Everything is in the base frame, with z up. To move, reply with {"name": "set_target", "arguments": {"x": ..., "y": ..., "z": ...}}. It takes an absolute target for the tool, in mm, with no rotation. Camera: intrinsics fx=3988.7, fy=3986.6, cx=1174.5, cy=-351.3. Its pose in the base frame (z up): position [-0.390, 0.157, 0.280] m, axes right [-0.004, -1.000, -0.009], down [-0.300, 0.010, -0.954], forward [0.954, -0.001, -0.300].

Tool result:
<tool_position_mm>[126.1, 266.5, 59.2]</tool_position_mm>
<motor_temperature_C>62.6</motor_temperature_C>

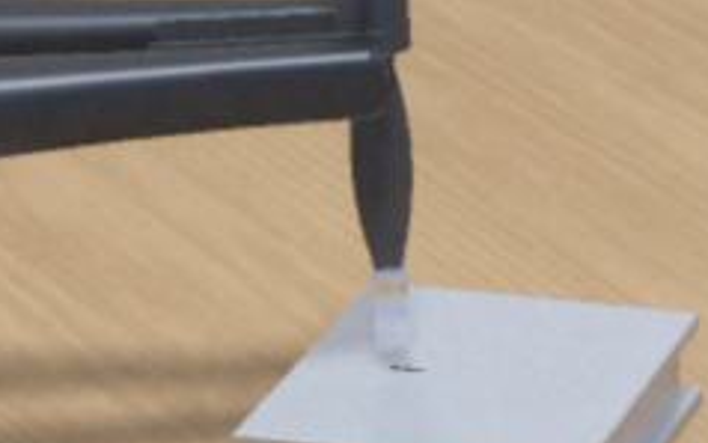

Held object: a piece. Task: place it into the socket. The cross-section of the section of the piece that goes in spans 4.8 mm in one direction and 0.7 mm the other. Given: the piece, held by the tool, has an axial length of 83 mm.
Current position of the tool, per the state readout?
[126.1, 266.5, 59.2]

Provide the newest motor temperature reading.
62.6 C
